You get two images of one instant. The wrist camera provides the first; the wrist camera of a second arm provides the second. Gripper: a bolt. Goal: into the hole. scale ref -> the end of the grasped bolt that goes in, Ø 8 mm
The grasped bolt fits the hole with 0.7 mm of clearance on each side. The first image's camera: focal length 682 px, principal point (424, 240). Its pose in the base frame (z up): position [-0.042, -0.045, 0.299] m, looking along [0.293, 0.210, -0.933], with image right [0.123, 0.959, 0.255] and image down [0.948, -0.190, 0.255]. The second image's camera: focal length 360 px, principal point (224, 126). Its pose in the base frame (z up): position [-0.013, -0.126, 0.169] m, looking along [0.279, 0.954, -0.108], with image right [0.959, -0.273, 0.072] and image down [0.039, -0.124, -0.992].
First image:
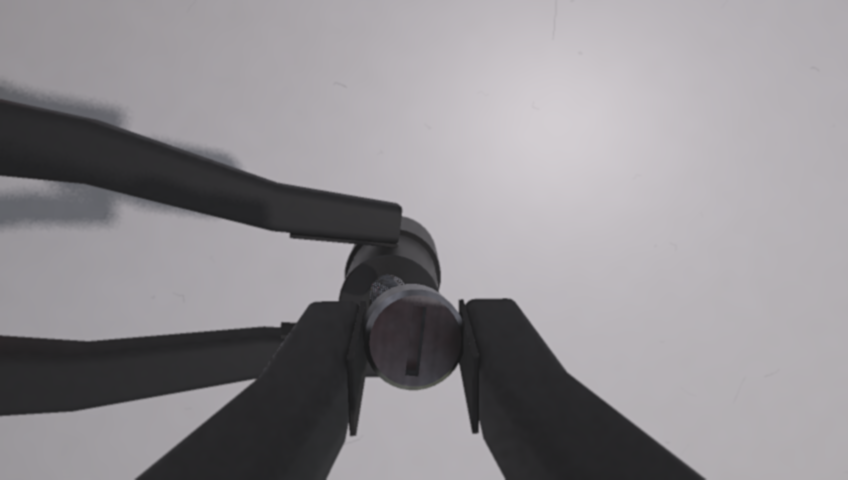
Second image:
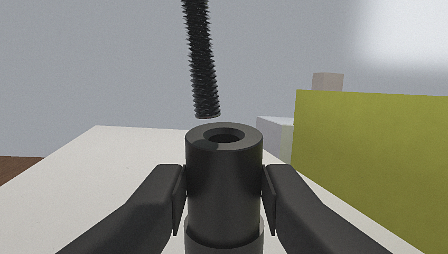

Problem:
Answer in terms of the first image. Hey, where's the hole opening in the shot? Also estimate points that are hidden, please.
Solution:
(389, 305)
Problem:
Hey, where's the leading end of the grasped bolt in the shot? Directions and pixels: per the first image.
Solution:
(387, 292)
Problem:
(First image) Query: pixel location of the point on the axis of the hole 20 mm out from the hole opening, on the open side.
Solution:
(386, 331)
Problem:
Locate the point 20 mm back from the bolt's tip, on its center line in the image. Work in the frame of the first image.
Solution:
(396, 307)
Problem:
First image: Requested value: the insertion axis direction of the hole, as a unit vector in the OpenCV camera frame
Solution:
[-0.02, -0.16, 0.99]
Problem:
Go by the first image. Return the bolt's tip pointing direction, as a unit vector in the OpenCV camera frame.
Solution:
[-0.14, -0.07, 0.99]
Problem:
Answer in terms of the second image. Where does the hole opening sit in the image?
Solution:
(223, 134)
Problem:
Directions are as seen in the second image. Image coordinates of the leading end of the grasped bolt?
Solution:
(208, 116)
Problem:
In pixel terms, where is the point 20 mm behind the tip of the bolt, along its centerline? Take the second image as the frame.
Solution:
(200, 45)
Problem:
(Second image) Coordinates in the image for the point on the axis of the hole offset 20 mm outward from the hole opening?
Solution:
(223, 68)
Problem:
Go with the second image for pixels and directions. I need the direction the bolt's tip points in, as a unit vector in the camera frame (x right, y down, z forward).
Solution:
[0.10, 0.96, 0.25]
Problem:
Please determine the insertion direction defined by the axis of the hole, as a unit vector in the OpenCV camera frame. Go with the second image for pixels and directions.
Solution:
[0.00, 0.94, 0.35]
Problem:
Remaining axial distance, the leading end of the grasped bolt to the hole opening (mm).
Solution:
6.2 mm
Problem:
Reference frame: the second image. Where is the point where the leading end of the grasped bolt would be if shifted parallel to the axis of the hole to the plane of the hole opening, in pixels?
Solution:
(208, 135)
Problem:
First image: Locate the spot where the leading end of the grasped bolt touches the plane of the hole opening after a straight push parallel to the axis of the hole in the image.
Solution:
(388, 285)
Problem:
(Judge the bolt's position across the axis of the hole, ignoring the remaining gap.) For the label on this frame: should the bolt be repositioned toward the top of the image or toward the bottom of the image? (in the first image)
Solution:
Bottom
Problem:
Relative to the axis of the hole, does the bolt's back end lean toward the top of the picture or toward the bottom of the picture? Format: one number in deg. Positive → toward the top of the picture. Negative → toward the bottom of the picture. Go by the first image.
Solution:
5
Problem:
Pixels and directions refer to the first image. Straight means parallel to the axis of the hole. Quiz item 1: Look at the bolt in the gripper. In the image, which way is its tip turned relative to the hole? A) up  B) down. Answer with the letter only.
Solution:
B
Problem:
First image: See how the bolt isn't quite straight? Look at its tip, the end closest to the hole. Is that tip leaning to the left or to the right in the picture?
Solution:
Left
